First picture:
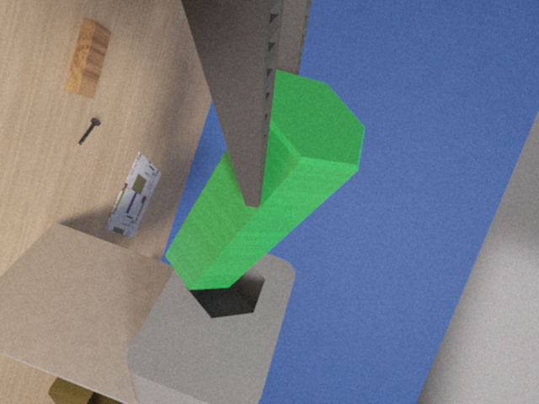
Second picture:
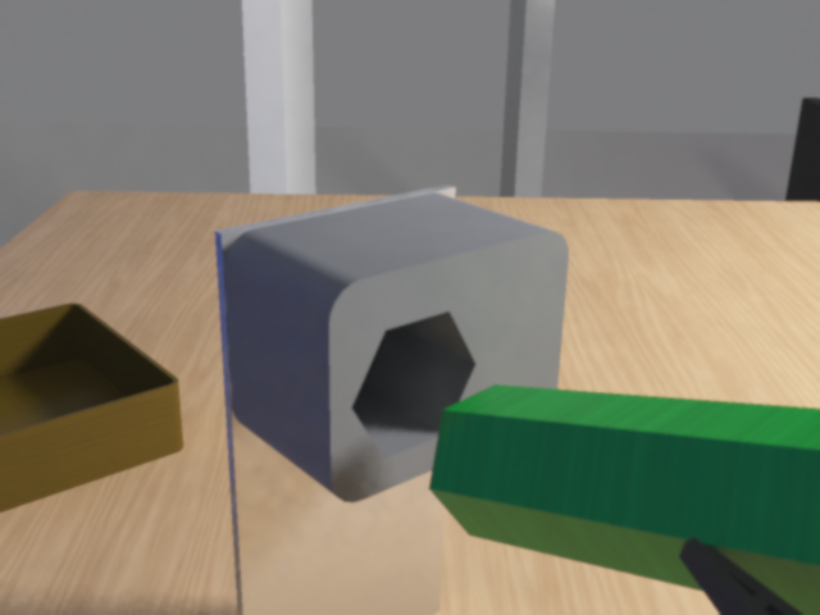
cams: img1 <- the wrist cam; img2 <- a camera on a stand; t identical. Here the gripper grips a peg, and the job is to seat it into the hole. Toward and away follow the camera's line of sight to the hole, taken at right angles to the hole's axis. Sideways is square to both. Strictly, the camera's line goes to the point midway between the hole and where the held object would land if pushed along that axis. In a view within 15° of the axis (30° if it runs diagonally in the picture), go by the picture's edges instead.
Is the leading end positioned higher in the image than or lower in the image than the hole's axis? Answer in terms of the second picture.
lower

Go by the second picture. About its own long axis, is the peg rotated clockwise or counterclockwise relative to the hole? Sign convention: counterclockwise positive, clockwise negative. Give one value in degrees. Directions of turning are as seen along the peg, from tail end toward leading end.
+2

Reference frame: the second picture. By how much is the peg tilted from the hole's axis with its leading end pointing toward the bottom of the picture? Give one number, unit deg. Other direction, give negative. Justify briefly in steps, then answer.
Leading end at [478, 458]
50 mm back along its center line: [632, 482]
If it were straight, that would be at [623, 545]
The difference has a component of 59.1 px toward the top of the picture
At about 4.25 px/mm, that's 59.1 / 4.25 = 13.9 mm
Its tail end leans asin(13.9 / 50) = 16° that way, so its leading end points toward the bottom of the picture
=> +16

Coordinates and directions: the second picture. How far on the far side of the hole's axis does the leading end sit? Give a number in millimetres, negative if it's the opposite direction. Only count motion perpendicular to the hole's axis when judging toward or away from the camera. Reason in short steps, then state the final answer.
The second picture: leading end at [478, 458], hole at [416, 384]
The first picture: leading end at [204, 255], hole at [227, 283]
Let g be the gap along the axis, d the offset away from the second picture's camera, and s the offset downward in the second picture
s ≈ 9.0 mm
In the second picture it looks 24.6 mm out along the axis: 0.73 g + 0.68 d - 0.02 s = 24.6
In the first picture it looks 11.4 mm out along the axis: 0.52 g - 0.56 d + 0.65 s = 11.4
Solving: g = 23.2 mm, d = 11.6 mm
=> +11.6

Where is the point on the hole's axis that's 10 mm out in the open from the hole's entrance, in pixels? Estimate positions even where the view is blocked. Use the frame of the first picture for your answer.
[229, 273]

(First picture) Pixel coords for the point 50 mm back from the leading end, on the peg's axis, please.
[241, 209]

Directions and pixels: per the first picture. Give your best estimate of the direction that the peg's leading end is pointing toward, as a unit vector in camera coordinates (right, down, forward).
[-0.44, 0.50, 0.74]

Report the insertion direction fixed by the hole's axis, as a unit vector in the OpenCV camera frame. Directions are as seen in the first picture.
[-0.19, 0.68, 0.71]

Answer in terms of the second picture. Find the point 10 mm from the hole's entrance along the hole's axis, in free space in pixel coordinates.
[439, 397]

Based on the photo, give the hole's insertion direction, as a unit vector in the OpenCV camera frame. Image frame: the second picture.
[-0.63, -0.30, 0.71]

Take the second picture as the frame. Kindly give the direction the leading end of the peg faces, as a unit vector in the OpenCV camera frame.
[-0.67, 0.01, 0.74]

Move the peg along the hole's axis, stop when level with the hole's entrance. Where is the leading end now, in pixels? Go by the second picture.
[424, 425]

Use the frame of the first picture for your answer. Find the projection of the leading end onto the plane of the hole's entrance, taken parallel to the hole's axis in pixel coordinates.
[201, 279]
